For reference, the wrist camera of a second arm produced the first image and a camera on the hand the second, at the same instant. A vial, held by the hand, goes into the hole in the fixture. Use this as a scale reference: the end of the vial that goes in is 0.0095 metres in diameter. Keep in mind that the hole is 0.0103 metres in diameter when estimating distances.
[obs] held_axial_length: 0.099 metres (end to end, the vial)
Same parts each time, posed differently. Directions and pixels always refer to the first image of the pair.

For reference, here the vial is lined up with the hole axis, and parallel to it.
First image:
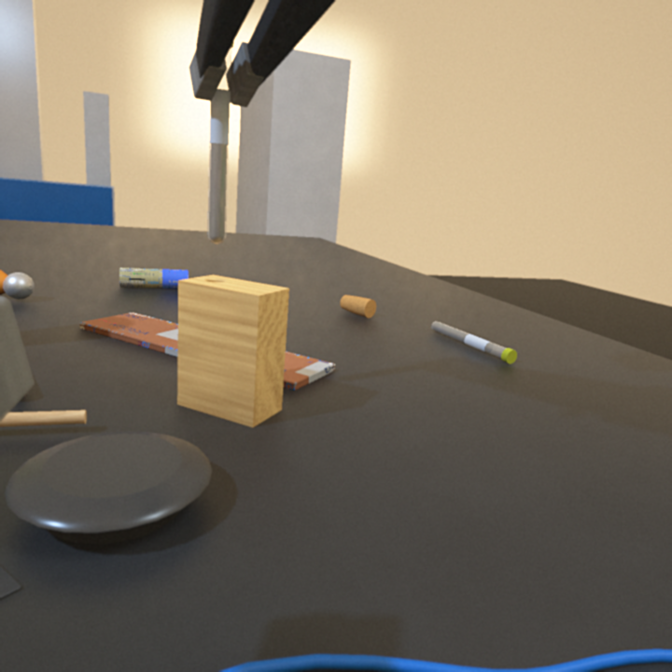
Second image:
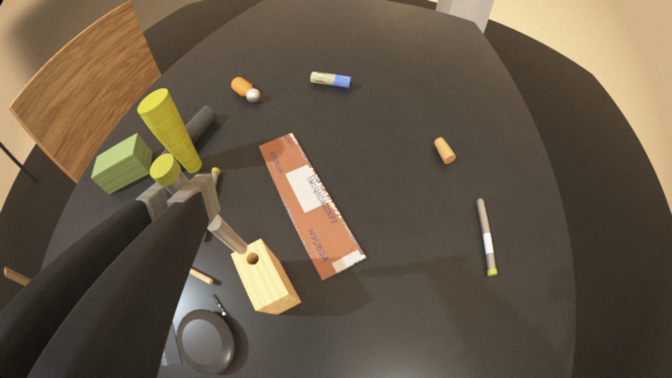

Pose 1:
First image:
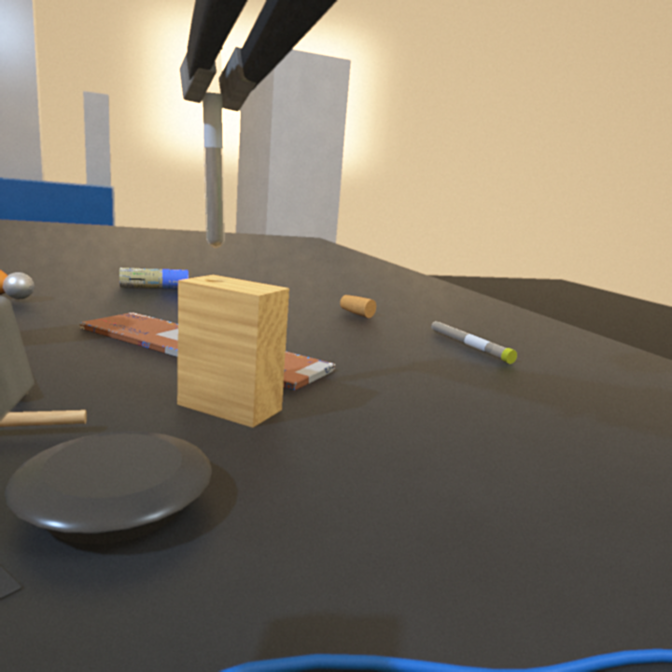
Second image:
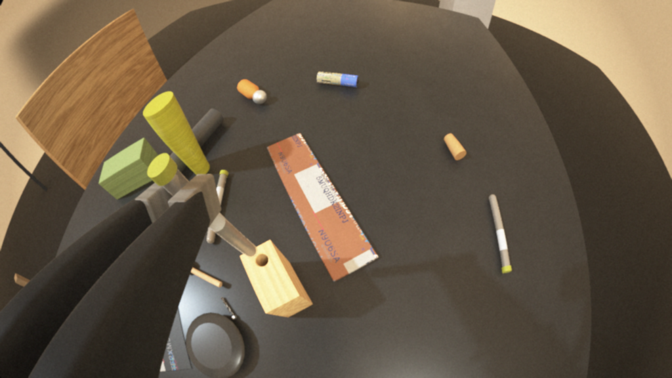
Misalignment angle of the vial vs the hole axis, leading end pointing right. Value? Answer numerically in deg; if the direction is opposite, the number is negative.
2.8
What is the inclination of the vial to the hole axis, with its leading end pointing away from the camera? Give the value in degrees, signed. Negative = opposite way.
0.6
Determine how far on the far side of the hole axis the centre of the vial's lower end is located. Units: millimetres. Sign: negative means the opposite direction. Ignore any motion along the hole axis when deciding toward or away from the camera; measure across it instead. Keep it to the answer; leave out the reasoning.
-0.1
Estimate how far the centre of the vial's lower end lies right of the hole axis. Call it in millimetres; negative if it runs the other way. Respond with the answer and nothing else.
-0.3

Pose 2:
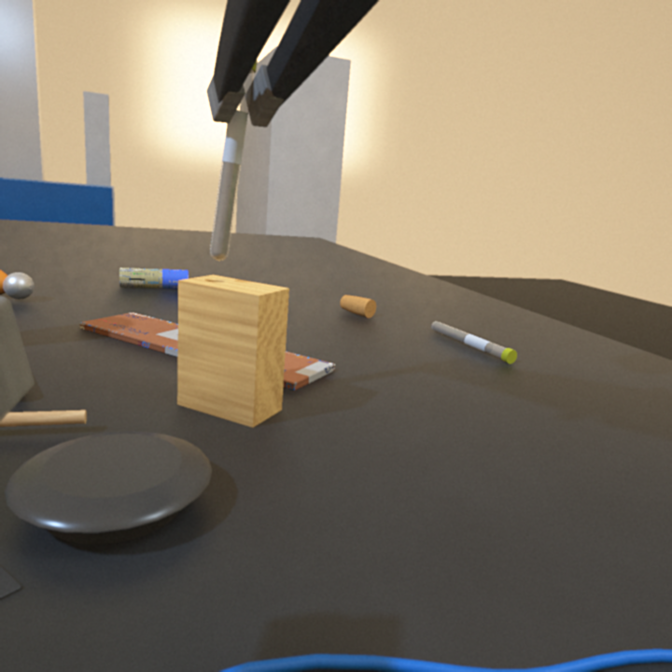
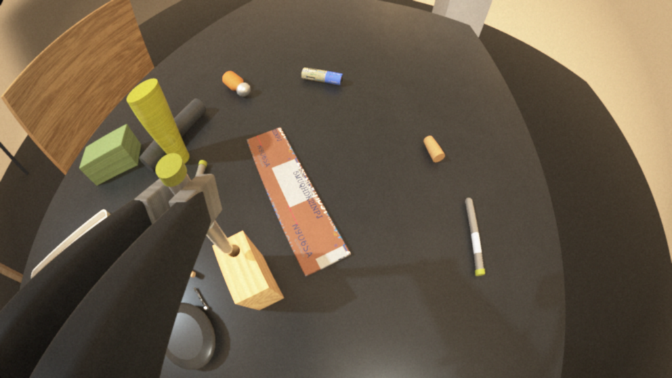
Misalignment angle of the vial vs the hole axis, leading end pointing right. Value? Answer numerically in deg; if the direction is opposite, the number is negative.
-6.1
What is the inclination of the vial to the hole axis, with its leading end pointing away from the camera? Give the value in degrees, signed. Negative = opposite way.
-2.6
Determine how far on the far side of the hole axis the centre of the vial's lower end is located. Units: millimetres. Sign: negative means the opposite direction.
-2.9
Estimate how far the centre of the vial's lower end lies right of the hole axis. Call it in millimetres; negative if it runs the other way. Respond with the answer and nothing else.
1.0
